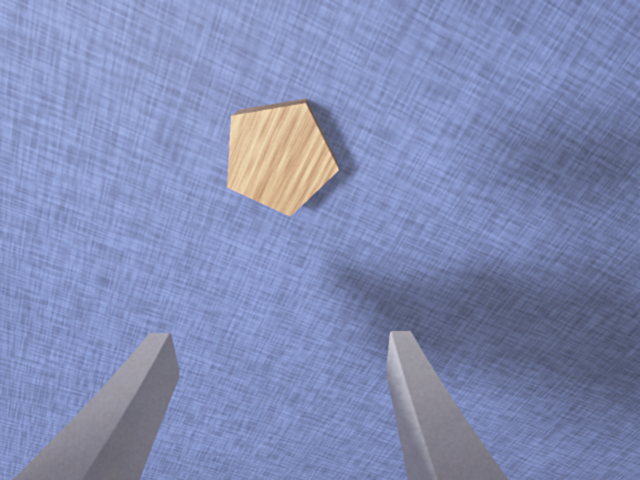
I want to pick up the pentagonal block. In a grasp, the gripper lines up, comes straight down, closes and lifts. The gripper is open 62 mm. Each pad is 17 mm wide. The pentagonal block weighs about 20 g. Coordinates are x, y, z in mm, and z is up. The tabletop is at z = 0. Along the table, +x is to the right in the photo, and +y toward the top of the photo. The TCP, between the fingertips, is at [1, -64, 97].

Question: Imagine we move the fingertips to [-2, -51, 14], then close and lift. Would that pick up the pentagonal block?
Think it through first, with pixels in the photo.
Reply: Open fingertips: [222, 208] and [353, 208]
Their height above the table: 14 mm
Way in: clear.
The fingers overlap it by 6 mm from their tips.
They meet a corner or a slope.
That's too steep for friction to hold.
Answer: No.

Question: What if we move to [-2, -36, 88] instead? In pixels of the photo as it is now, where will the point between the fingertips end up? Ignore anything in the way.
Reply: [269, 255]

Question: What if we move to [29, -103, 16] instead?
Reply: [350, 303]

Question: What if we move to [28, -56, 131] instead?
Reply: [400, 442]

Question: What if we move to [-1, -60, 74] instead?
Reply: [279, 296]
